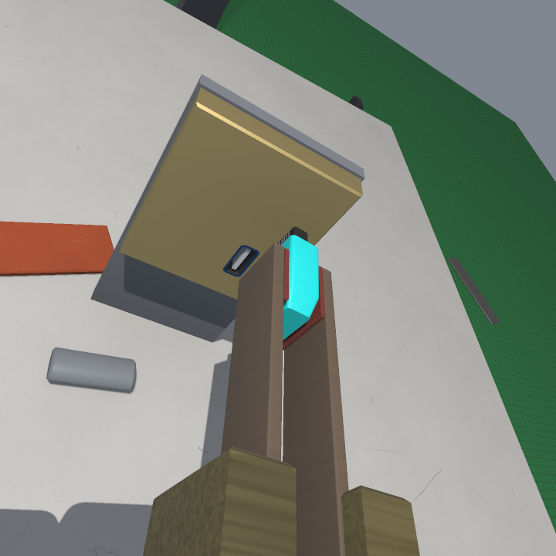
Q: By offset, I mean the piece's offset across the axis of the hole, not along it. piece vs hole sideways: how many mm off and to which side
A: 15.2 mm, right
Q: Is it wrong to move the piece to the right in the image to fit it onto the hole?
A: Yes
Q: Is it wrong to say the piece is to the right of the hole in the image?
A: No
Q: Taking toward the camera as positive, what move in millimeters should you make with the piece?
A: -19.8 mm
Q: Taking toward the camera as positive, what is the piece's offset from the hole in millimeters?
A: 19.8 mm
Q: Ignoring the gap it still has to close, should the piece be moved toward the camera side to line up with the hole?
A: No
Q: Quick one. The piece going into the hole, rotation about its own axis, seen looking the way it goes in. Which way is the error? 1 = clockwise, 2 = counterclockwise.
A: 1
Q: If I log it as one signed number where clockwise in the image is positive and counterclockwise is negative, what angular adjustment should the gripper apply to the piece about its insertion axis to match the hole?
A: -3.2°
